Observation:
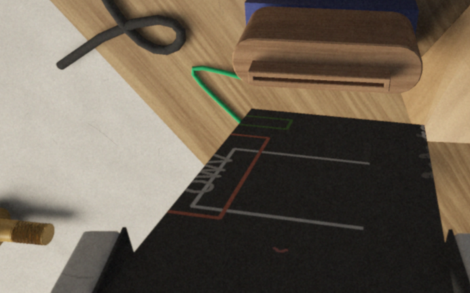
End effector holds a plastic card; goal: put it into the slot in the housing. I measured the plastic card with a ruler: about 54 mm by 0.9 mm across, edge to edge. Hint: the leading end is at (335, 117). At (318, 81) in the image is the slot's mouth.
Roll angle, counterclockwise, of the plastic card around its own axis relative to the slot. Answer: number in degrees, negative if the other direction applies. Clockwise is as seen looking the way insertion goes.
1

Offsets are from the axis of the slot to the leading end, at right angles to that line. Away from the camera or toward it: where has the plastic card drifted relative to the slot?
Toward it

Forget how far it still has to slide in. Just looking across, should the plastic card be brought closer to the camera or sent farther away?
farther away

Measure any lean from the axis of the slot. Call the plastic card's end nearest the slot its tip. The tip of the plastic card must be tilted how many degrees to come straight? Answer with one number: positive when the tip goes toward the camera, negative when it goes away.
+12°

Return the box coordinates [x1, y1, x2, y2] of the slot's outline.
[254, 76, 383, 87]

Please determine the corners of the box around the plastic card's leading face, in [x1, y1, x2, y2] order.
[255, 108, 419, 126]

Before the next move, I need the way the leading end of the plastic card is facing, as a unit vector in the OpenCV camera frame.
[0.16, -0.32, 0.93]

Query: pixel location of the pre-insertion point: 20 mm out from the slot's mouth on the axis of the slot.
(315, 108)

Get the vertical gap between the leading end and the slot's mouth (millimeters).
46

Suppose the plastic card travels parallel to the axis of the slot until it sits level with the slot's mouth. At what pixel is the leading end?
(339, 50)

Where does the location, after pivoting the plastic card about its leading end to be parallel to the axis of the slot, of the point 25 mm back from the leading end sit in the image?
(332, 172)
